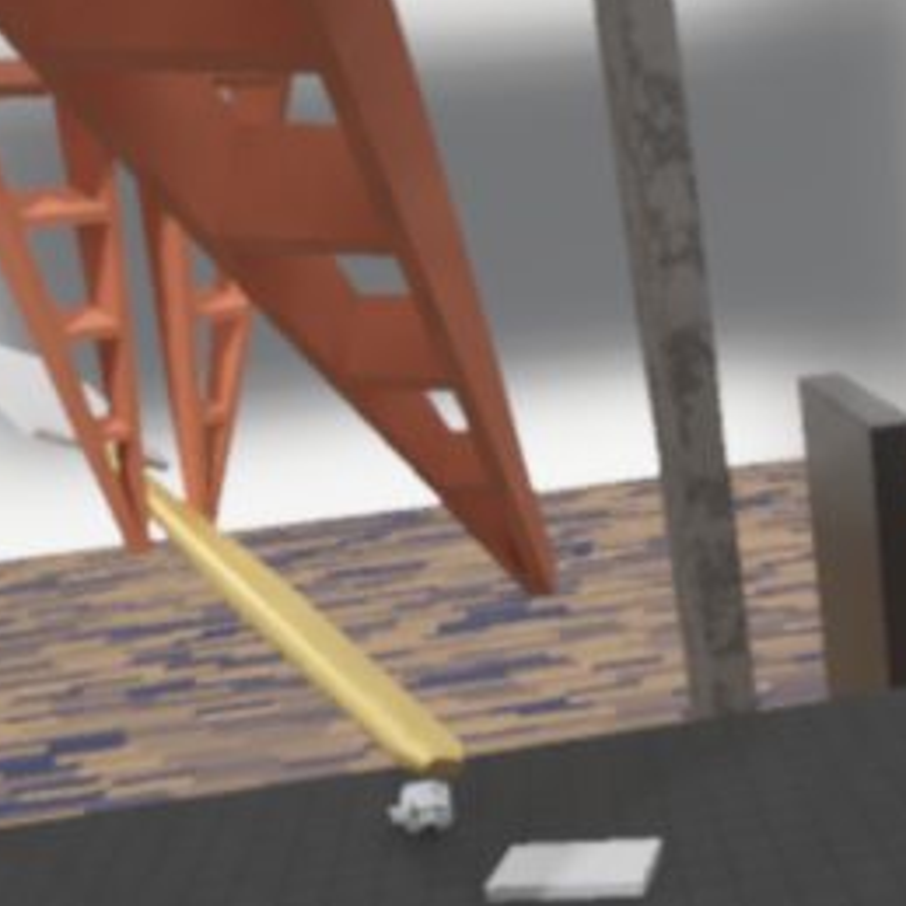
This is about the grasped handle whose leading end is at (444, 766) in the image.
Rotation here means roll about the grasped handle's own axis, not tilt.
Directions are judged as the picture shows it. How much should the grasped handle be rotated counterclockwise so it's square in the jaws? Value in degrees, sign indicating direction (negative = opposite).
+29
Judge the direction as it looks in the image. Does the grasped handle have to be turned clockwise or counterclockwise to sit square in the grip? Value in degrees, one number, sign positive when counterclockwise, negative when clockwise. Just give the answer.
+29
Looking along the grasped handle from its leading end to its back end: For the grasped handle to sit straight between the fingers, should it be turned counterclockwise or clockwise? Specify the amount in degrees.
counterclockwise, 29°
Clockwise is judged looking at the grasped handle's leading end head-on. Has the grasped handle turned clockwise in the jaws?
yes
